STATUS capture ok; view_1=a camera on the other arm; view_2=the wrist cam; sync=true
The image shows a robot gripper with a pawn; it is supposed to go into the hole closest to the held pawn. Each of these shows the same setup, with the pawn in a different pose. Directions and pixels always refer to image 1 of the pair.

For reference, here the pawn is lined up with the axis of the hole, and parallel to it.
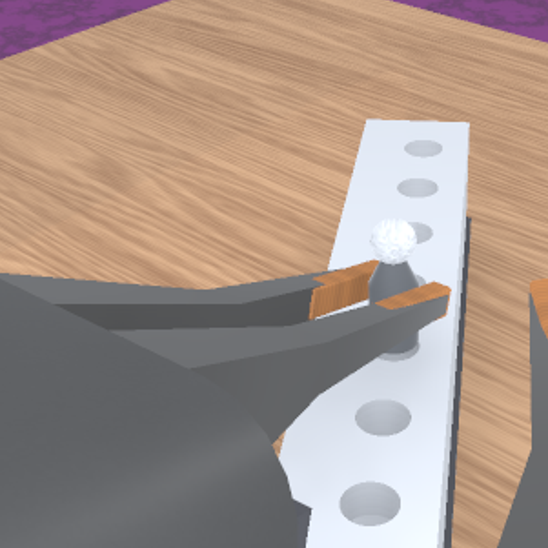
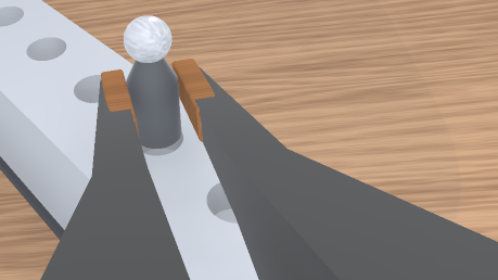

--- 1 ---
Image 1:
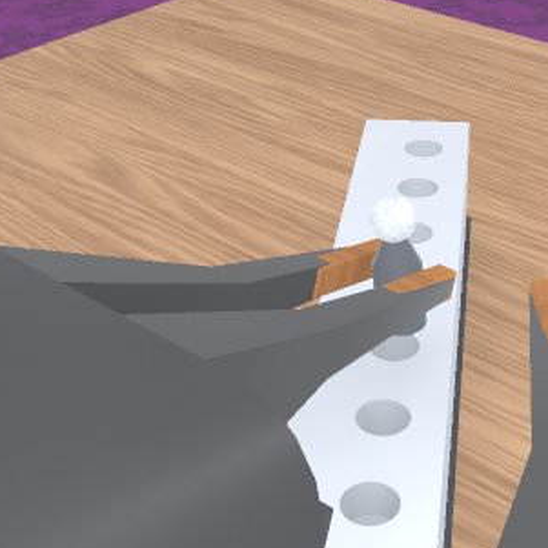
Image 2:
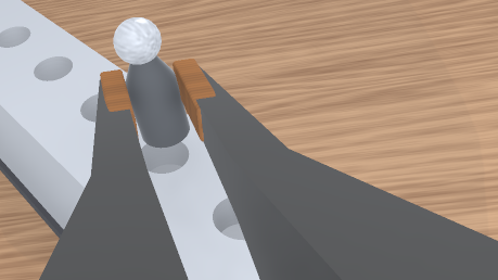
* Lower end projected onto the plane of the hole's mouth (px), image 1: (402, 345)
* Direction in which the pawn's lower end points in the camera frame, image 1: [0.09, 0.88, 0.46]

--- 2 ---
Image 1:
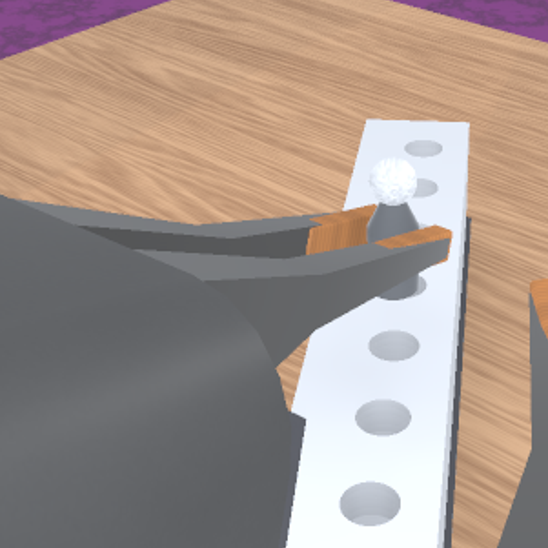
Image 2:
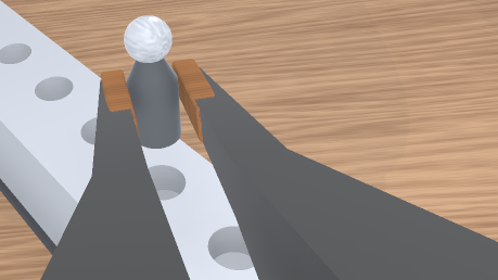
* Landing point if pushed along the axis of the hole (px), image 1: (393, 346)
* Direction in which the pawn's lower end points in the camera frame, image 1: [0.01, 0.85, 0.52]

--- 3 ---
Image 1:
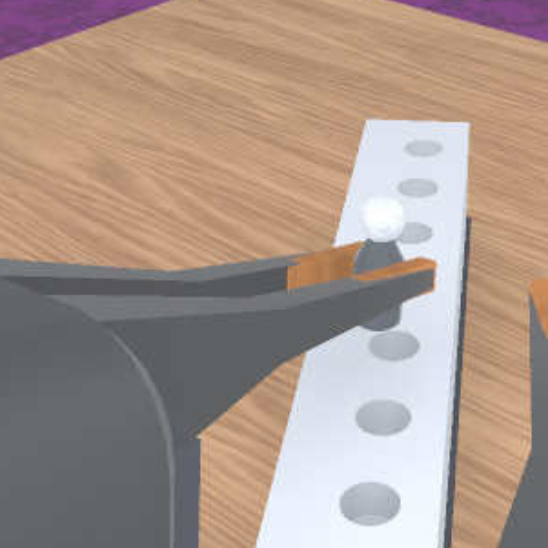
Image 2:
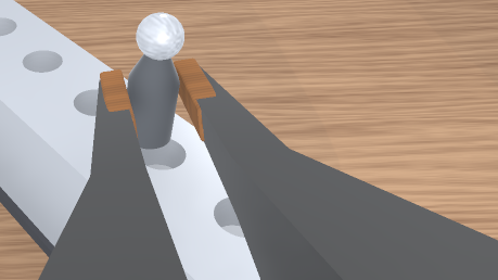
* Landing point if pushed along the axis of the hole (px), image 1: (376, 342)
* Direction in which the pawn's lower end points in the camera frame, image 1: [-0.04, 0.83, 0.56]

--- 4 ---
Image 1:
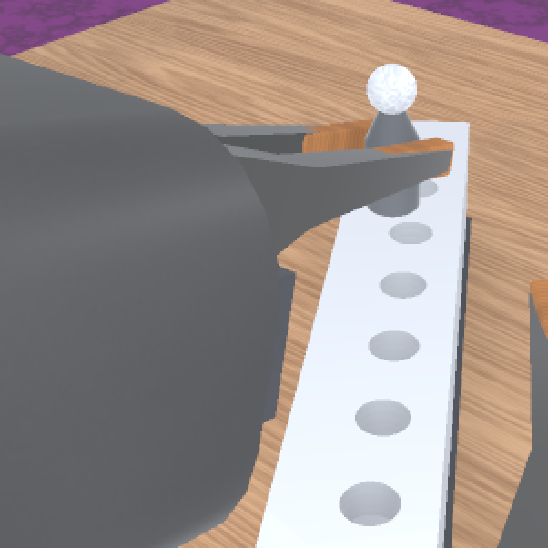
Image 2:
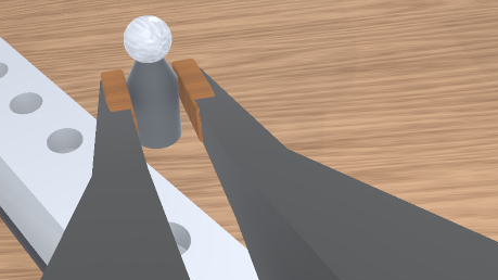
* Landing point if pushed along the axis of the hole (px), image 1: (393, 345)
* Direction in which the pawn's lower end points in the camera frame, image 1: [0.02, 0.85, 0.52]
